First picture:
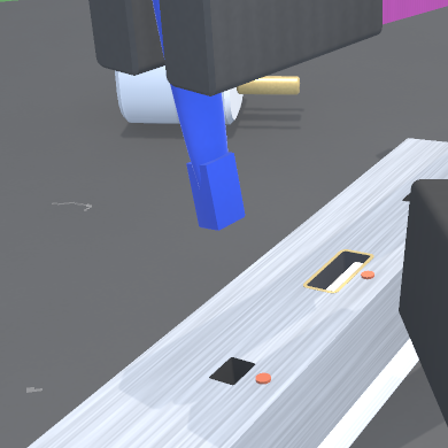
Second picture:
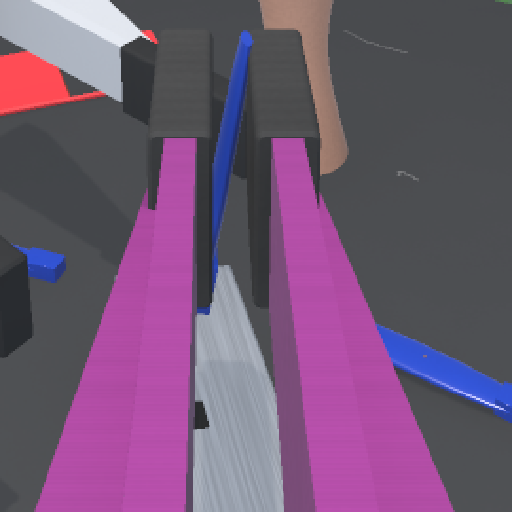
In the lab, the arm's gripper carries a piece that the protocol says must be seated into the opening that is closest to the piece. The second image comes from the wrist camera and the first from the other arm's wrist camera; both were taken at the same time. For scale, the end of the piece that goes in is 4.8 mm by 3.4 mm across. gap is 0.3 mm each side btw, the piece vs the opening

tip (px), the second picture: (197, 303)
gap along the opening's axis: 21 mm
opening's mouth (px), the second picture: (193, 415)
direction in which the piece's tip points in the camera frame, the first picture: [0.19, 0.91, 0.36]
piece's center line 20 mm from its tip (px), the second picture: (219, 187)
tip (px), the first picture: (222, 222)
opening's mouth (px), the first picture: (232, 370)
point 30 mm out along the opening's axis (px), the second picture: (203, 247)
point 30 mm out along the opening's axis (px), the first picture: (204, 157)
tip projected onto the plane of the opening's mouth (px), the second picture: (190, 421)
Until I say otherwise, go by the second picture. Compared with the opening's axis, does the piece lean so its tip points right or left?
left
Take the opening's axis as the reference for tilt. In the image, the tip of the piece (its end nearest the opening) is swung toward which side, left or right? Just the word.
left
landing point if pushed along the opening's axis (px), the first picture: (240, 367)
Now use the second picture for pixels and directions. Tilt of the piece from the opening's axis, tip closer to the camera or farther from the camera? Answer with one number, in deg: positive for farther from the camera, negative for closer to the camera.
+1
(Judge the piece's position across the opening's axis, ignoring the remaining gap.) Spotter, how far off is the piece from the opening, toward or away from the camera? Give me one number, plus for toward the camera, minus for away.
+1 mm
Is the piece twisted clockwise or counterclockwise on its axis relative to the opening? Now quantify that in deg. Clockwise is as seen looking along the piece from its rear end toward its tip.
9° clockwise
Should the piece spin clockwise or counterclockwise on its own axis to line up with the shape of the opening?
counterclockwise
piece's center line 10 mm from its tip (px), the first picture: (207, 143)
